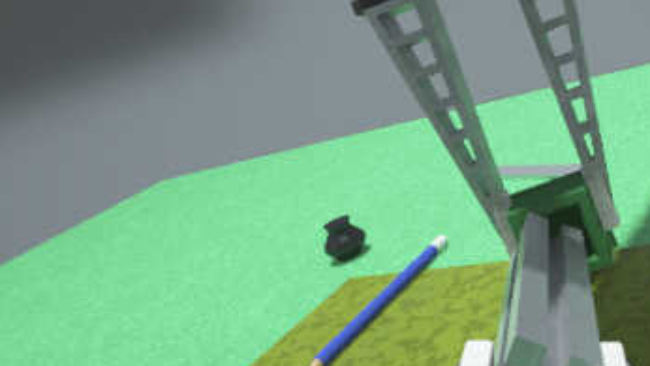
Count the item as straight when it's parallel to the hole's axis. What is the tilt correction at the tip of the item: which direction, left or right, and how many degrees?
Right, 4°
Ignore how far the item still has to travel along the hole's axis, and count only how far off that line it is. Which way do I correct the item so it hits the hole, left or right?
right
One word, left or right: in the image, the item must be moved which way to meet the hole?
right
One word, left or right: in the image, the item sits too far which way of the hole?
left
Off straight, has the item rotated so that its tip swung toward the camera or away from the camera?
Away from the camera
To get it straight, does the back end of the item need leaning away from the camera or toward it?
Away from the camera
